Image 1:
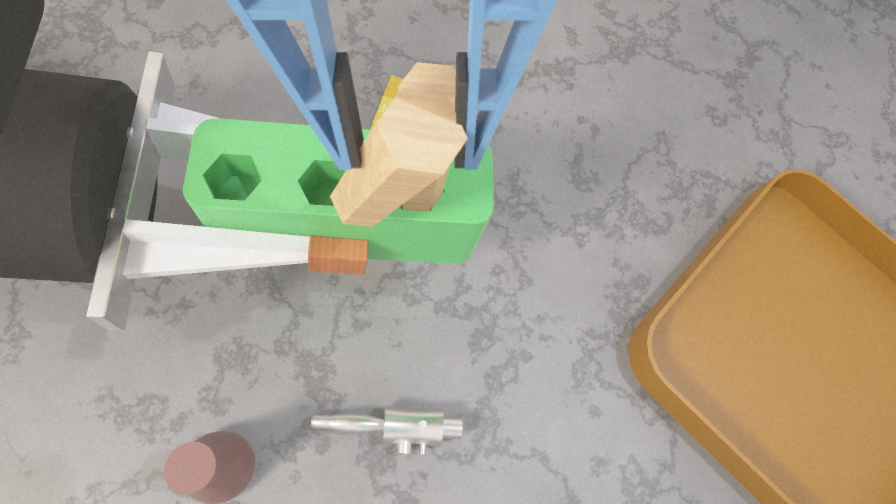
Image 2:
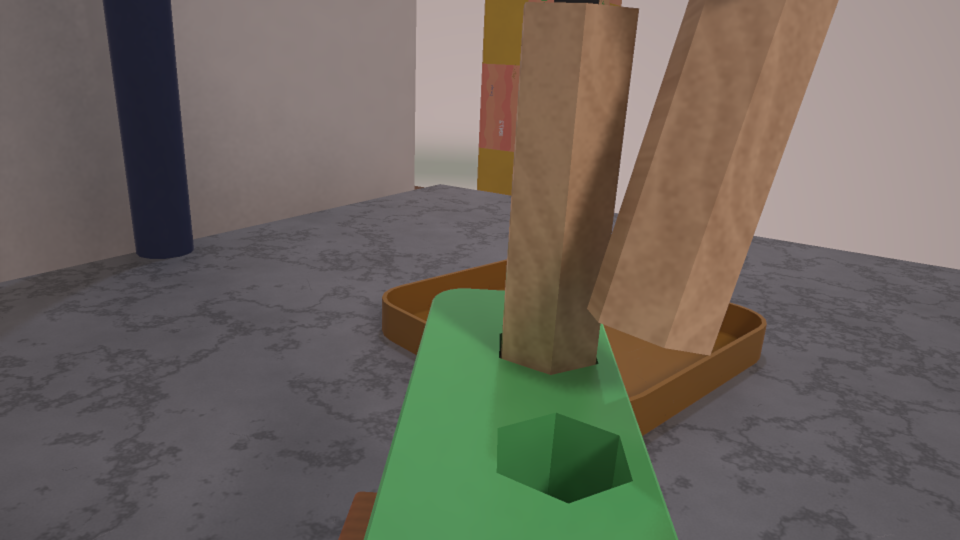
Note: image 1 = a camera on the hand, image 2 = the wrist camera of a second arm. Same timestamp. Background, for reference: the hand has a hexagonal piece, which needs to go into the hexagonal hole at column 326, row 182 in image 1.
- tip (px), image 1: (359, 200)
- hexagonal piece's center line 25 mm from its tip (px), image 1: (374, 184)
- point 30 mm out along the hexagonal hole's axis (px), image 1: (320, 139)
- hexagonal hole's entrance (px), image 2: (561, 453)
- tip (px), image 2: (645, 330)
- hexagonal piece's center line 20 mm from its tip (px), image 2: (689, 205)
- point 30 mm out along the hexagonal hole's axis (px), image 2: (583, 250)
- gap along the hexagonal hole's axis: 13.8 mm
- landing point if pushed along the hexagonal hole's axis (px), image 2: (634, 409)
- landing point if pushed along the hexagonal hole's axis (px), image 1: (360, 216)

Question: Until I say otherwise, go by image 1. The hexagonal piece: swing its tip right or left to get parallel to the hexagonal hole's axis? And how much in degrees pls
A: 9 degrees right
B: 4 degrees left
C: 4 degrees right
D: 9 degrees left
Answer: A

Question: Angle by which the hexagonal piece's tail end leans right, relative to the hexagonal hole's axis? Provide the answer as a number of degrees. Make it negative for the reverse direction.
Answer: 9

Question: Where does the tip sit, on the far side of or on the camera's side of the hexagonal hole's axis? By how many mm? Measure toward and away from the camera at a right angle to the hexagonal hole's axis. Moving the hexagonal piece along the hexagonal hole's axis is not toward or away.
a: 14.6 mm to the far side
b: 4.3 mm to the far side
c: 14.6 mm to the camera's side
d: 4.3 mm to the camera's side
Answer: c

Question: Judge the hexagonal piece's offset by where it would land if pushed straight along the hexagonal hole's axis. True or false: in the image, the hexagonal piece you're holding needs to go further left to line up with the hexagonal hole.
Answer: True

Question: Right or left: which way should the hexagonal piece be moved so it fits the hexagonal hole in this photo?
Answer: left

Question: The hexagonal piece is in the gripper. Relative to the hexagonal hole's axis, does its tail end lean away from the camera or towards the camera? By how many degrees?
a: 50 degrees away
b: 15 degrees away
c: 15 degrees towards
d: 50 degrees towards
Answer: c

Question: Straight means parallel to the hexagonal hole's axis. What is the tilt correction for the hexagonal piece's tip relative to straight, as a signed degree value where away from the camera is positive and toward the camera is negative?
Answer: -15°

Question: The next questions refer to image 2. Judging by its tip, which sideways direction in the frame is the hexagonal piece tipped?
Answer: Left
